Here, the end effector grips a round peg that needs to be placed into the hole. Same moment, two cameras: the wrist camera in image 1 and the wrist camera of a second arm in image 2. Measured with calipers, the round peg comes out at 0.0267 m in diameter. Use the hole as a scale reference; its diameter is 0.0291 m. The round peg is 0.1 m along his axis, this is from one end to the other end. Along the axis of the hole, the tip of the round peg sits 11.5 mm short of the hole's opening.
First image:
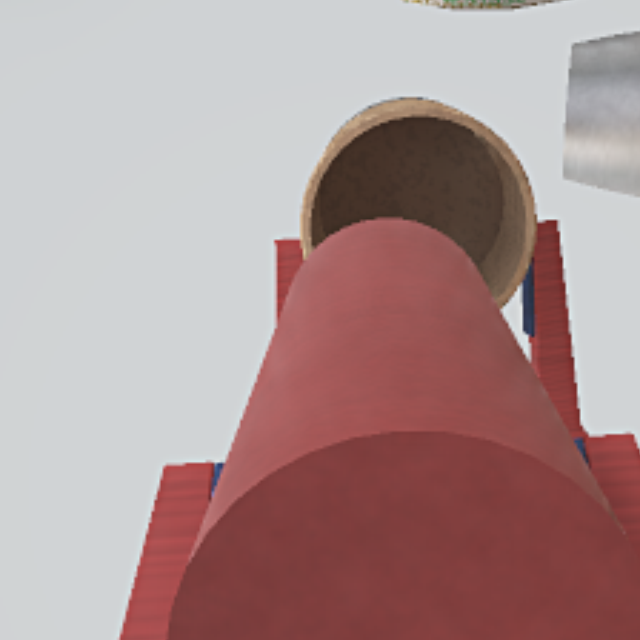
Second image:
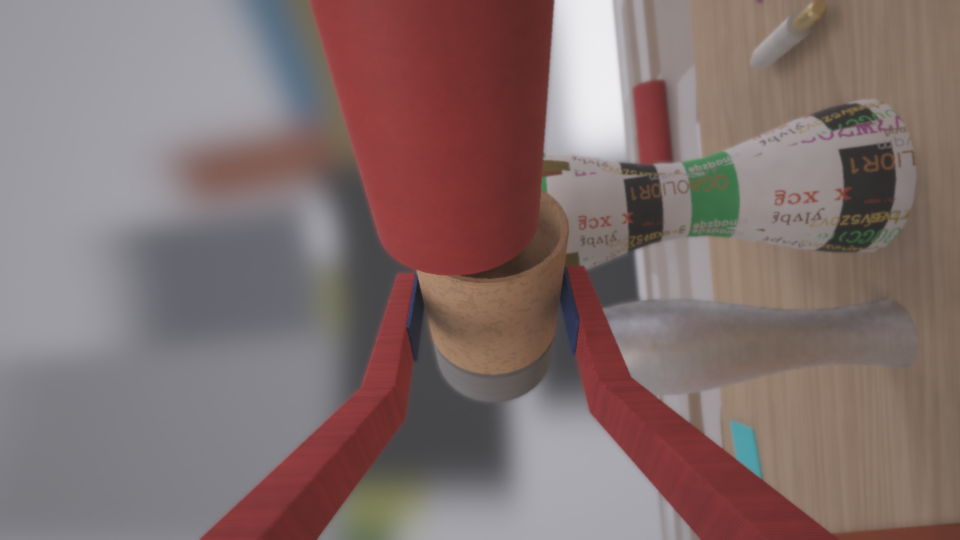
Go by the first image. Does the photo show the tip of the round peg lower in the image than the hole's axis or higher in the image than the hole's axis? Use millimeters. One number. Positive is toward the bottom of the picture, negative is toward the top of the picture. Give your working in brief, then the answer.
Tip at (388, 323), hole at (418, 228)
Gap along the axis ≈ 11.5 mm
Pushed straight in, it lands at (387, 307)
Its miss has a component of 78.8 px toward the bottom of the picture
Scale that way ≈ 7.39 px/mm
Offset = 78.8 / 7.39 = 10.7 mm
=> 10.7
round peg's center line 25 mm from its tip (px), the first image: (391, 366)
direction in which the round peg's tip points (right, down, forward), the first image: [-0.01, -0.31, 0.95]
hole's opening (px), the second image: (488, 223)
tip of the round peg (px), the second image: (458, 215)
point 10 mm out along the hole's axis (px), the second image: (486, 183)
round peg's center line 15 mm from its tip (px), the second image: (449, 133)
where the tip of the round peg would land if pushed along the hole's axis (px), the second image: (463, 262)
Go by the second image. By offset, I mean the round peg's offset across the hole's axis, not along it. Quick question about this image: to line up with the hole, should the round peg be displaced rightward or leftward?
It should be displaced rightward.
